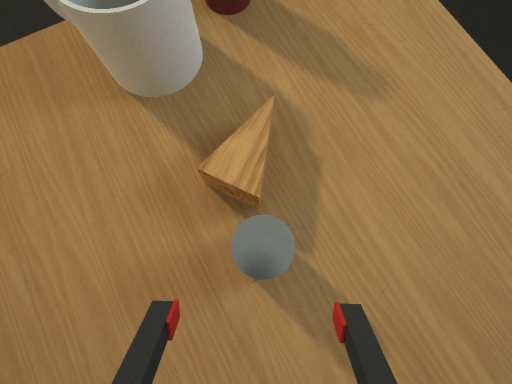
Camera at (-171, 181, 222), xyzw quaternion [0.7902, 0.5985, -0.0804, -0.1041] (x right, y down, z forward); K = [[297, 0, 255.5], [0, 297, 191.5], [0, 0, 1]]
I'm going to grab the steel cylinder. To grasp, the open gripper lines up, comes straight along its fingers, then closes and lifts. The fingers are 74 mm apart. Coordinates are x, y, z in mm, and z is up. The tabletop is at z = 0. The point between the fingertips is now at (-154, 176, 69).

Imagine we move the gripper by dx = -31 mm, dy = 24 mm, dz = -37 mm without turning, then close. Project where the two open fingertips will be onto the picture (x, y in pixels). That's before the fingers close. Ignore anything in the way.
(221, 240) and (338, 242)

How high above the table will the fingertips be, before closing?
32 mm

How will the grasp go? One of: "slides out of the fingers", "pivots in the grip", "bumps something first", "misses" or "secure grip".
secure grip

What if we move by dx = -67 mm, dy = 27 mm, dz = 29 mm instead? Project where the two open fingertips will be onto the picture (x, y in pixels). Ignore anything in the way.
(190, 145) and (355, 147)

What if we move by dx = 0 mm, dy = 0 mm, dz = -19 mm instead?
(188, 303) and (324, 306)
